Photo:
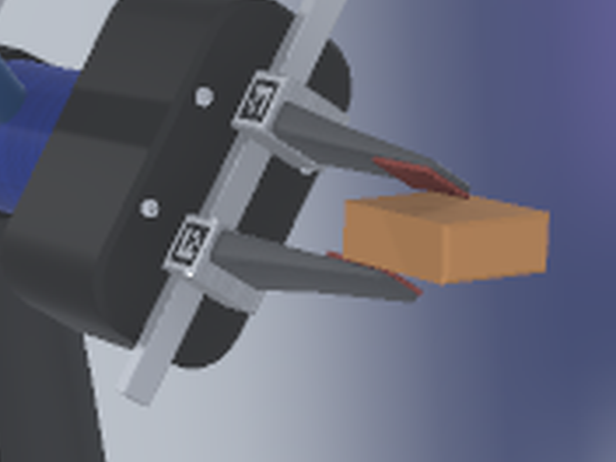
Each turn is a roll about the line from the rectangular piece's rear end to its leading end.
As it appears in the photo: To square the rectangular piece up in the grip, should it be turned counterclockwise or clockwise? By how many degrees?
31.4° clockwise
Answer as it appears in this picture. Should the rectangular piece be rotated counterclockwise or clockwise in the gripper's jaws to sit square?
Clockwise
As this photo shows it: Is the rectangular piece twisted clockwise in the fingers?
No
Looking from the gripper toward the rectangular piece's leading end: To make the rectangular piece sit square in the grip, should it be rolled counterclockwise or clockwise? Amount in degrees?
31.4° counterclockwise
